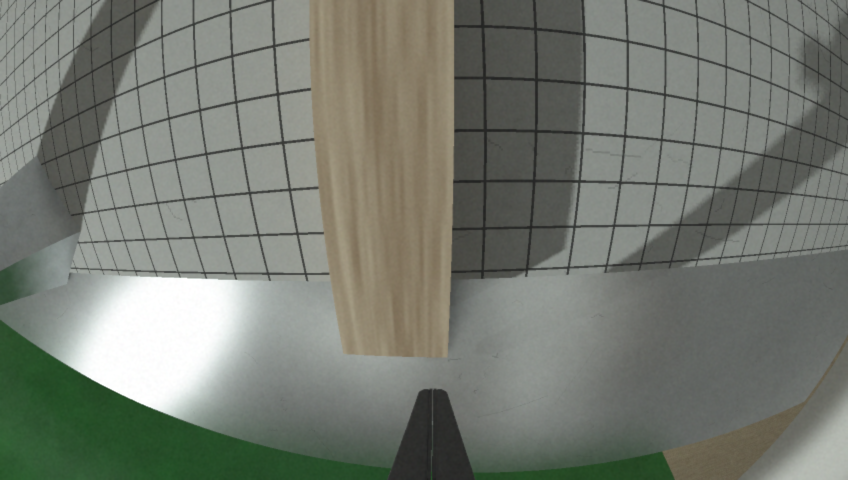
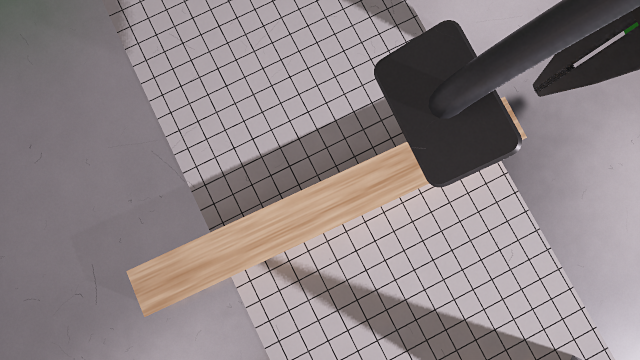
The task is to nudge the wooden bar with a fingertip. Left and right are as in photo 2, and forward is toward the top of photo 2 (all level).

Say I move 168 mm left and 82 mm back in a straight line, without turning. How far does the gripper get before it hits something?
About 28 mm
